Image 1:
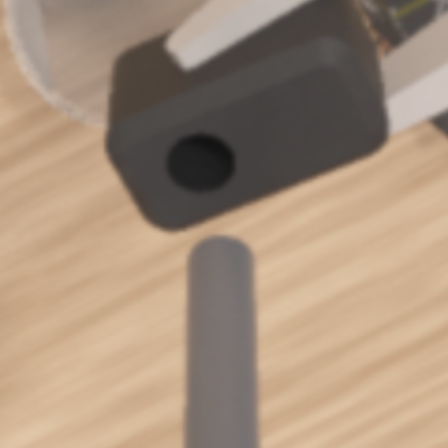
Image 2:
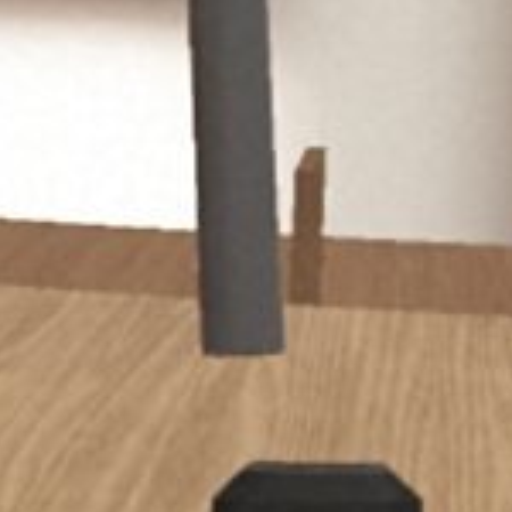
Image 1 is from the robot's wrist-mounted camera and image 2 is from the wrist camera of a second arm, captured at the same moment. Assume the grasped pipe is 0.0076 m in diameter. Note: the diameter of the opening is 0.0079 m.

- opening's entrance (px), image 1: x=200, y=163
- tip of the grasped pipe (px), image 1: x=221, y=262
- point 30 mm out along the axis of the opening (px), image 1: x=199, y=321
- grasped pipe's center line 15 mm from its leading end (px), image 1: x=221, y=352
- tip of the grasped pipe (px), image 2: x=243, y=354
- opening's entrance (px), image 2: x=322, y=464
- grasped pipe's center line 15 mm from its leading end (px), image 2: x=235, y=188
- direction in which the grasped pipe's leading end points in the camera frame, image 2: [0.06, 0.97, -0.25]
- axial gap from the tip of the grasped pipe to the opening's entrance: 9.8 mm
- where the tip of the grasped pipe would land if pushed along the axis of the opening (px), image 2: x=242, y=463
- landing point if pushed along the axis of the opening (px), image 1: x=220, y=214
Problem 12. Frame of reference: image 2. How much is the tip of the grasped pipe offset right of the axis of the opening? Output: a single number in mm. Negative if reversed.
-7.1
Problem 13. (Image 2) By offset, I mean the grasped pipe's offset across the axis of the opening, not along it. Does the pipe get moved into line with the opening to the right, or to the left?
right
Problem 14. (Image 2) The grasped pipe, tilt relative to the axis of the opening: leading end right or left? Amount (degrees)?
3° right
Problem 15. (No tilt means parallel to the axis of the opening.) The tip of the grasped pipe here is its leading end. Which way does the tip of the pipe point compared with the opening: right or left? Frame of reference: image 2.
Right
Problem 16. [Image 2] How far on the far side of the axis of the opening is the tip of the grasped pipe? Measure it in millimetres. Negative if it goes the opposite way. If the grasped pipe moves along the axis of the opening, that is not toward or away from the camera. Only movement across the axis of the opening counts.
1.1
